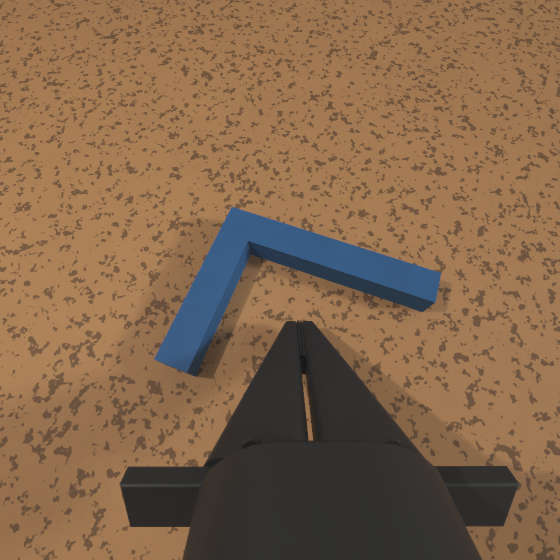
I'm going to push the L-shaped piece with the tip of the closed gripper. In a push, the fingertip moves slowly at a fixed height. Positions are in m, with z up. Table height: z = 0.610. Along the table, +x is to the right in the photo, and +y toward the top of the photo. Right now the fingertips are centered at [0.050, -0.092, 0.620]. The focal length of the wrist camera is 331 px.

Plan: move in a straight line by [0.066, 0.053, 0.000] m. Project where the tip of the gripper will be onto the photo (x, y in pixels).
[408, 242]

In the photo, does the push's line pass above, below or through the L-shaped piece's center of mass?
Below it

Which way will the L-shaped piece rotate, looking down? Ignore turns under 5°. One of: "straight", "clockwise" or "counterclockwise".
counterclockwise
